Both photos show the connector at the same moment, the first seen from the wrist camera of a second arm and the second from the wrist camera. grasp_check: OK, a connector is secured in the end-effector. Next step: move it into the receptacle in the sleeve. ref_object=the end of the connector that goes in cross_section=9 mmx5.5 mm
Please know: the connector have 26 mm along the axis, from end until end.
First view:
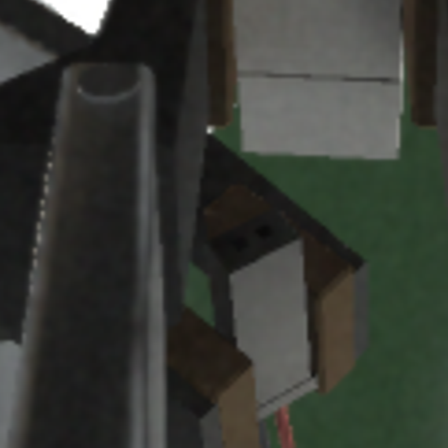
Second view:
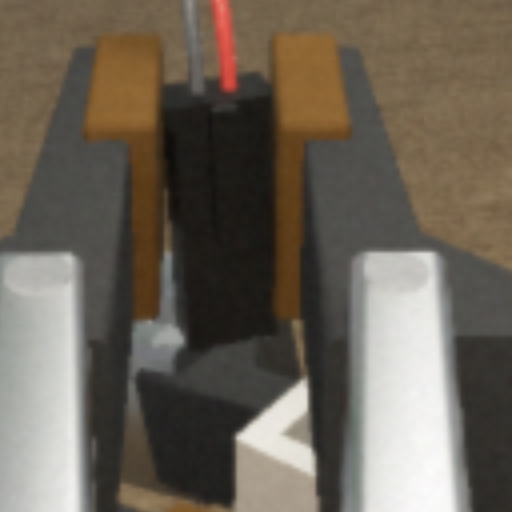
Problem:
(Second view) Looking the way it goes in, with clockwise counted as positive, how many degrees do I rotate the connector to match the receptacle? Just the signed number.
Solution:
-38

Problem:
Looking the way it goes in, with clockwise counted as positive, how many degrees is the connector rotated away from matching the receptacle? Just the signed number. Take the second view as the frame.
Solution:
+38

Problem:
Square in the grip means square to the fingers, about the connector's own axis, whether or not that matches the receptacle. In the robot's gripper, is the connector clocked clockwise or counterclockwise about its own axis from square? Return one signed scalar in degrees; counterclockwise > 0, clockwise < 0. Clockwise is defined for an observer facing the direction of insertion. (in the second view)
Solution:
+15

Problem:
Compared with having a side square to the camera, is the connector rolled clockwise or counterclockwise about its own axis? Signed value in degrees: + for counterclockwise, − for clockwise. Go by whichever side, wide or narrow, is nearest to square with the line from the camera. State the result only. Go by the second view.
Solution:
+13

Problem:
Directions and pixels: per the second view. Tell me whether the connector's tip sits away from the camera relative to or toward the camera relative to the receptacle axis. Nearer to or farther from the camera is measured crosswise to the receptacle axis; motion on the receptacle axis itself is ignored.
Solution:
toward

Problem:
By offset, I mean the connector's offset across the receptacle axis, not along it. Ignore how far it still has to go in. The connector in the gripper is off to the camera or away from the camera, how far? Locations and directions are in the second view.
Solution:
To the camera, 1.6 mm.

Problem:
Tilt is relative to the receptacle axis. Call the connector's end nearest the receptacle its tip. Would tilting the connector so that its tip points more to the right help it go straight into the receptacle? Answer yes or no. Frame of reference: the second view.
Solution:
no

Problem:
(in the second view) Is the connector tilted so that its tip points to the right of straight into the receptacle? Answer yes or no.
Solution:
yes
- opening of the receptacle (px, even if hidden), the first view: [325, 110]
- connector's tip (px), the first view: [252, 237]
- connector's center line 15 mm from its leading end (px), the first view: [261, 329]
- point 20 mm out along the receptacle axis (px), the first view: [328, 229]
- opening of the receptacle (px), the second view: [331, 421]
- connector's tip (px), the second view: [226, 331]
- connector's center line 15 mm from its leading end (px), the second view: [219, 195]
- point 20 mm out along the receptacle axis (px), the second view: [336, 256]
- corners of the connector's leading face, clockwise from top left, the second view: [175, 325], [262, 309], [277, 337], [188, 353]
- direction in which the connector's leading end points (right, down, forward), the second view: [0.04, 0.93, 0.37]
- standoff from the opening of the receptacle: 12.0 mm
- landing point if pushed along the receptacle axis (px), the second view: [226, 429]
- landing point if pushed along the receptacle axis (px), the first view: [247, 164]
